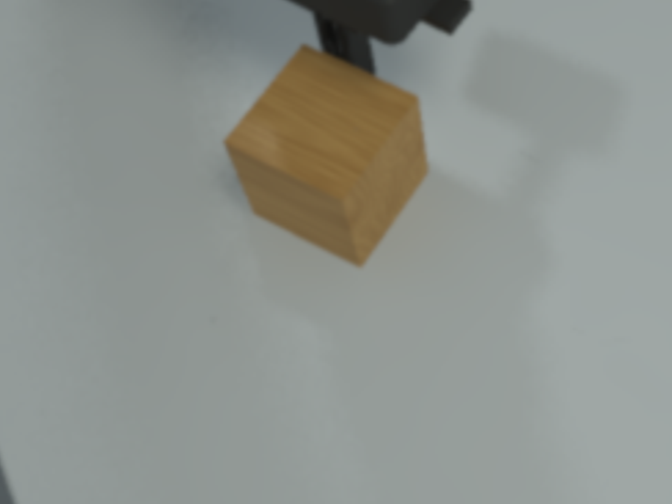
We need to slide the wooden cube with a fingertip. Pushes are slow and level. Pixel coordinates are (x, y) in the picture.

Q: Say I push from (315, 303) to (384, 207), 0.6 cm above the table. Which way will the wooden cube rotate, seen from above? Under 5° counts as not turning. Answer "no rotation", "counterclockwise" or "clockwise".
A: counterclockwise
